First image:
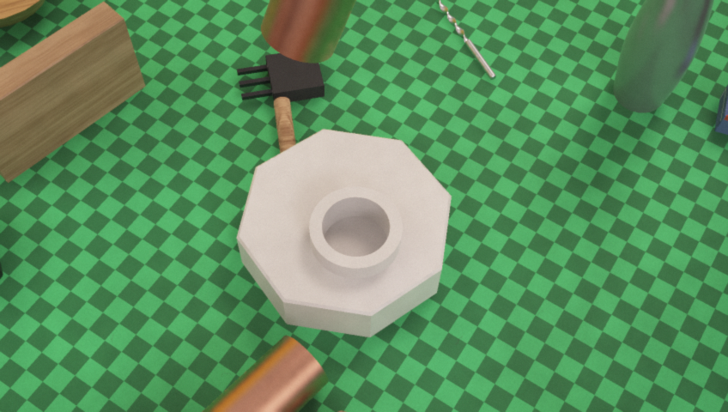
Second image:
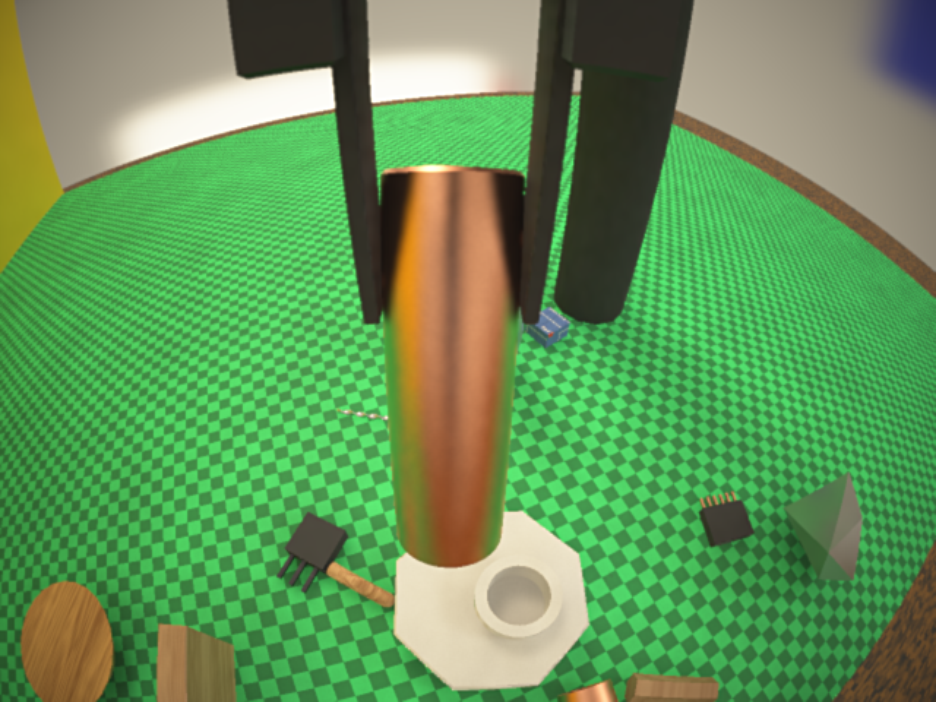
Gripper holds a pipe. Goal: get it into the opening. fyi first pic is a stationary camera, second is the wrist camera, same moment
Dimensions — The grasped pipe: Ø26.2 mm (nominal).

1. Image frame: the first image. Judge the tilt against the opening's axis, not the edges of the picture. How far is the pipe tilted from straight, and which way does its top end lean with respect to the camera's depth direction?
13 degrees, top end away from the camera
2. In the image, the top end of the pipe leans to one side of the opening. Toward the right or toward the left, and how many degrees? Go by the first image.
Toward the right, 21°
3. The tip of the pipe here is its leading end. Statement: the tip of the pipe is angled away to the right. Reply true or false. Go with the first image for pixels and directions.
false
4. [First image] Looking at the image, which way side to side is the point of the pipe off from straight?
Left
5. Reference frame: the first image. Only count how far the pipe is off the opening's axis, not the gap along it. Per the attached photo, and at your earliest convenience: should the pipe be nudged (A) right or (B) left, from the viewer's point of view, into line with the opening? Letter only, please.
A
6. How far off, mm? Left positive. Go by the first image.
19.7 mm
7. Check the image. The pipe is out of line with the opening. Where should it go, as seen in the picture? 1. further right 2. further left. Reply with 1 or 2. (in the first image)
1
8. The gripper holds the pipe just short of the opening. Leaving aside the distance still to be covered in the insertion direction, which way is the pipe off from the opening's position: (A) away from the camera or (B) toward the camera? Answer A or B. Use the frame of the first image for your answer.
A
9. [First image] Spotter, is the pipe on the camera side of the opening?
No
